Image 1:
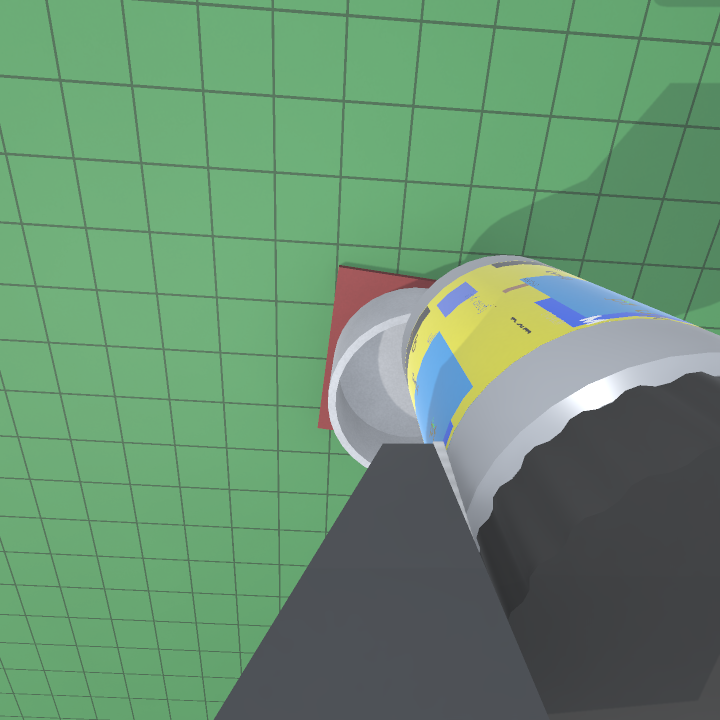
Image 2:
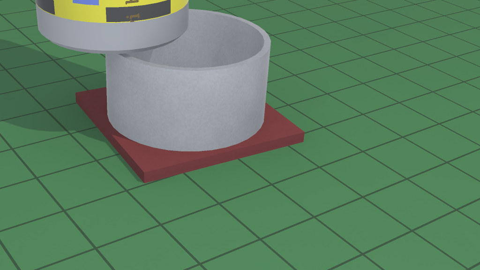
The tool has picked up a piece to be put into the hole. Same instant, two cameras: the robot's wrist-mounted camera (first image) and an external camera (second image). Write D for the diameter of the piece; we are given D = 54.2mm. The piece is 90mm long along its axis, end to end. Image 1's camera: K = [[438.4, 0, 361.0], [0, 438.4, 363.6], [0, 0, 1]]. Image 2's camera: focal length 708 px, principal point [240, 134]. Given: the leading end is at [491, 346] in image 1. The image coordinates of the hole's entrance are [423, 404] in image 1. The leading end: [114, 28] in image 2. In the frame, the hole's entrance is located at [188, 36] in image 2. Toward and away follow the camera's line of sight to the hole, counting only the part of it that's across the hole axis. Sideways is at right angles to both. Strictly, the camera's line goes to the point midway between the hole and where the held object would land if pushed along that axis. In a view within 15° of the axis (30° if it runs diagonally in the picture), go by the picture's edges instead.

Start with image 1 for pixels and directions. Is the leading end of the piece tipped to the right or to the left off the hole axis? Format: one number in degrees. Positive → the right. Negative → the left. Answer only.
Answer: -1
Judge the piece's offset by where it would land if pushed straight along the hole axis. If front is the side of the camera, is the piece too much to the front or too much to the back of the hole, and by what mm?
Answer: Too much to the front, 8.7 mm.
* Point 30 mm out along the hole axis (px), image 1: [438, 459]
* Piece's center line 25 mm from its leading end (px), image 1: [521, 381]
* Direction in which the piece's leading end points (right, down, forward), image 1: [-0.02, -0.38, 0.92]
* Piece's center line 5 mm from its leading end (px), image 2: [113, 15]
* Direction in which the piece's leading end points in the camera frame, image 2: [-0.04, 0.88, 0.48]
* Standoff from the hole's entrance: 0.8 mm
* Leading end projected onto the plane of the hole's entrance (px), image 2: [114, 30]
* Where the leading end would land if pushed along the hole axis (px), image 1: [490, 345]
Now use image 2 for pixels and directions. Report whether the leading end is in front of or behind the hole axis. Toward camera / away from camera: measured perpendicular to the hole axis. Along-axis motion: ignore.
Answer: Behind
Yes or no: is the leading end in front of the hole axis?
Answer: No
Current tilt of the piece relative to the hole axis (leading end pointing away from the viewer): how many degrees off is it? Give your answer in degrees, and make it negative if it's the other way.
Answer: -1
